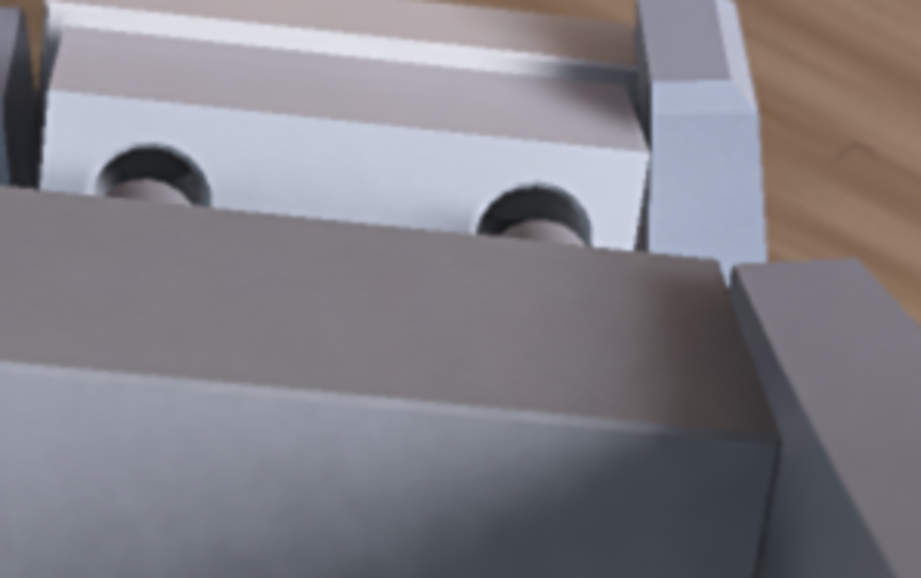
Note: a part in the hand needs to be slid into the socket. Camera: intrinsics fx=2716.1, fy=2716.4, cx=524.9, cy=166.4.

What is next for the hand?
It's lined up and straight, so push it straight in.

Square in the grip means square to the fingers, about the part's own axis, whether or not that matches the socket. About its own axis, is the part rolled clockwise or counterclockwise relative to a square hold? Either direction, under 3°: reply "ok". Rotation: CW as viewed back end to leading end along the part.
clockwise

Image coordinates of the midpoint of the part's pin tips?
(342, 248)

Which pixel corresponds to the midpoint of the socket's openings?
(340, 221)

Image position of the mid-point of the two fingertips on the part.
(347, 383)

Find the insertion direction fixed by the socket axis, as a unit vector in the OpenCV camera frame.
[-0.08, -0.35, 0.93]

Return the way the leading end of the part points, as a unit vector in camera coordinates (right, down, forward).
[-0.08, -0.35, 0.93]

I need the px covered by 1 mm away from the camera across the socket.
13.9

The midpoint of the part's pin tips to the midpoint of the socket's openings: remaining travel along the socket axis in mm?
5 mm

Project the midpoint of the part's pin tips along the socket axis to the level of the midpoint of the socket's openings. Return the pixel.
(340, 221)
